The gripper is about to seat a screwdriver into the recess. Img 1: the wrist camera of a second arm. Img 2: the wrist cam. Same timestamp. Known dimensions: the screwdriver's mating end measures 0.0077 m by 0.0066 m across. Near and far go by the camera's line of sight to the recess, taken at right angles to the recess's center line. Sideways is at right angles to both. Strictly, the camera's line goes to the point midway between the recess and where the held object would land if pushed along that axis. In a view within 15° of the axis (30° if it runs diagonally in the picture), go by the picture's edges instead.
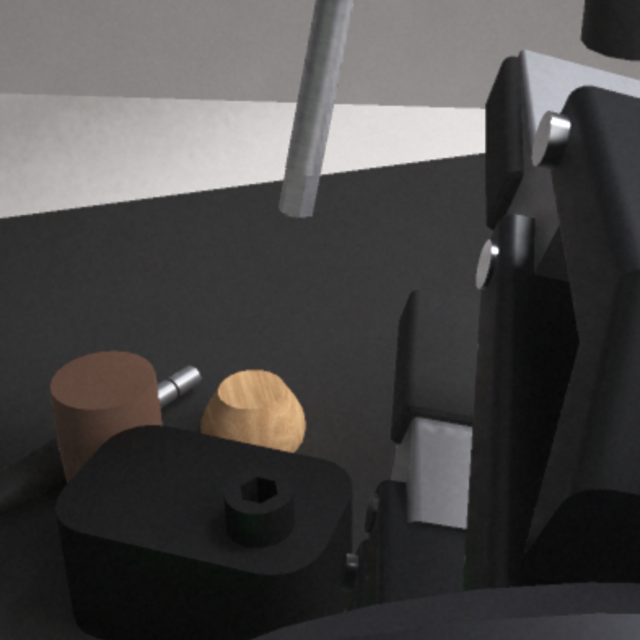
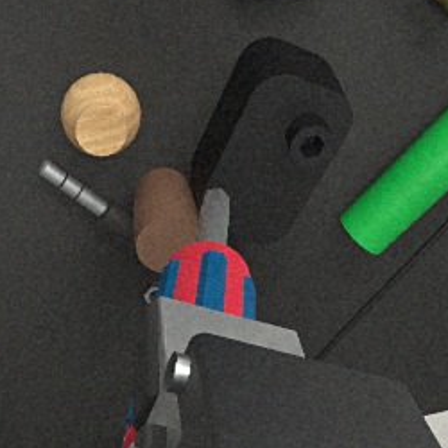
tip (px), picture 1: [294, 213]
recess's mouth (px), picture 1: [259, 490]
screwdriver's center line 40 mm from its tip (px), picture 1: [328, 32]
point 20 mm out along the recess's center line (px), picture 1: [255, 412]
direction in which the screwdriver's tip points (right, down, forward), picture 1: [-0.23, 0.93, 0.29]
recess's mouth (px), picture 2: [311, 146]
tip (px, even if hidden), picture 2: [216, 200]
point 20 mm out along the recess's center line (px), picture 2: [324, 177]
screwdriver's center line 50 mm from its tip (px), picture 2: [206, 275]
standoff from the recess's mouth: 45 mm
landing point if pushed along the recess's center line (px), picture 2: [200, 125]
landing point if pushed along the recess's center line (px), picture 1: [298, 383]
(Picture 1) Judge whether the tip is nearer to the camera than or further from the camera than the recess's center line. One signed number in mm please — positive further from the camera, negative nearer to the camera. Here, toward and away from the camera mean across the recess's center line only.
36
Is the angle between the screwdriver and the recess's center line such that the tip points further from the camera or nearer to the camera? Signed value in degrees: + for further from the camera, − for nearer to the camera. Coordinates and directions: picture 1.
-9
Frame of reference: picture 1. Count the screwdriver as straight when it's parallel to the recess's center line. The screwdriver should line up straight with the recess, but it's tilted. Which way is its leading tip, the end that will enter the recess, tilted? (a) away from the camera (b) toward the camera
b
